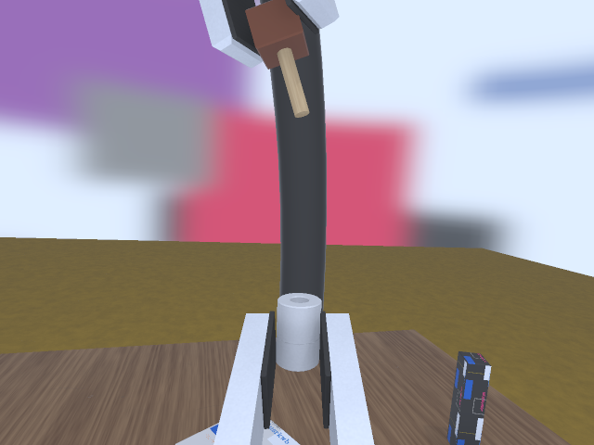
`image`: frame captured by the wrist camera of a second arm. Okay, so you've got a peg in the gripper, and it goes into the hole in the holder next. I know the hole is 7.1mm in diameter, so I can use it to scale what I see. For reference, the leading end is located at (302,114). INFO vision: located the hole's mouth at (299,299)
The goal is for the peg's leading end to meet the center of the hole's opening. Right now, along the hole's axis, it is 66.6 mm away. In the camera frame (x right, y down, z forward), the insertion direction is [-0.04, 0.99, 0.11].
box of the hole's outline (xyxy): [290, 296, 309, 302]
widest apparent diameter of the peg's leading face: 15 px
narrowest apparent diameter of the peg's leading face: 5 px
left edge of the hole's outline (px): (290,299)
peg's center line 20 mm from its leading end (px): (286,58)
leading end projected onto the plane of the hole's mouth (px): (295,302)
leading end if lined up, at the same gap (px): (306,116)
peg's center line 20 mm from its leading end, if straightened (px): (304,53)

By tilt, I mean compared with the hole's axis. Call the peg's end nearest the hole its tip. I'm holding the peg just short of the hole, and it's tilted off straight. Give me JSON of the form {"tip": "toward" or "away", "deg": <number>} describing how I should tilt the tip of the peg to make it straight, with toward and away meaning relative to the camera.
{"tip": "away", "deg": 8}

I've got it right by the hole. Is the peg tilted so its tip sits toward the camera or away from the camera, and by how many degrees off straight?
Tip toward the camera, 8°

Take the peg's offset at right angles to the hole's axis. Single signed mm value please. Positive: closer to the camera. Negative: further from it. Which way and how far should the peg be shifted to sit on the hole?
-3.1

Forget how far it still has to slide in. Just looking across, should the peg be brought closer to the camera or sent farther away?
farther away

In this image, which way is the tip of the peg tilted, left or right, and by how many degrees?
Right, 18 degrees
